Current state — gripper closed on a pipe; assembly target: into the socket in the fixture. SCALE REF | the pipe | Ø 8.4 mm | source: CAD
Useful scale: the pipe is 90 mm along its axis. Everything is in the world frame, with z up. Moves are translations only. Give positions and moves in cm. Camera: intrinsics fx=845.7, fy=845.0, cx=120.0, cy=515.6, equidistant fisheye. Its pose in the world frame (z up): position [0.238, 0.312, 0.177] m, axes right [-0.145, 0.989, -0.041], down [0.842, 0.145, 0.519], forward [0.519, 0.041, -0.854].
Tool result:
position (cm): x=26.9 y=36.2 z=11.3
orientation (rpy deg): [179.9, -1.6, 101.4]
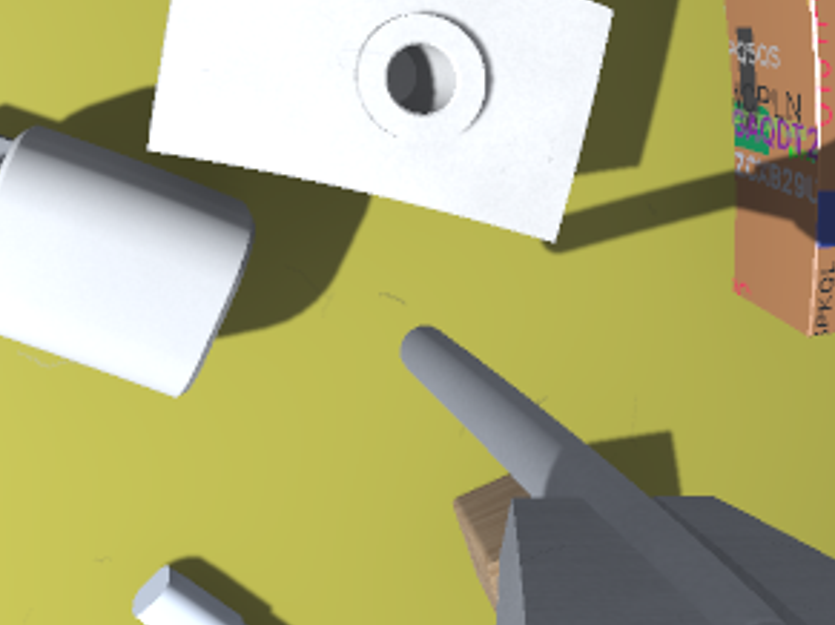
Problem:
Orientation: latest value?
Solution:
[179.9, -1.6, 101.4]

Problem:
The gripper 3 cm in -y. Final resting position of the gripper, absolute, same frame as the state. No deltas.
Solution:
x=26.9 y=33.2 z=11.3
